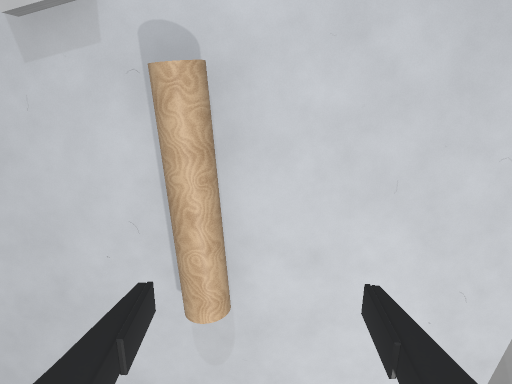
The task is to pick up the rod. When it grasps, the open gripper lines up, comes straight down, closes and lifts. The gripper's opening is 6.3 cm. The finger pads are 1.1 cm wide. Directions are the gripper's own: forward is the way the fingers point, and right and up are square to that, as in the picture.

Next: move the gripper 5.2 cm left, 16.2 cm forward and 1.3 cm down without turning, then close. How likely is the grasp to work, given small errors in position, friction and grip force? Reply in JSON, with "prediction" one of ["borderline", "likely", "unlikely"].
{"prediction": "borderline"}

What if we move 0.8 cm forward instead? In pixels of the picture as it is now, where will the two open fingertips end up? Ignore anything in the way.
(162, 281) and (355, 283)
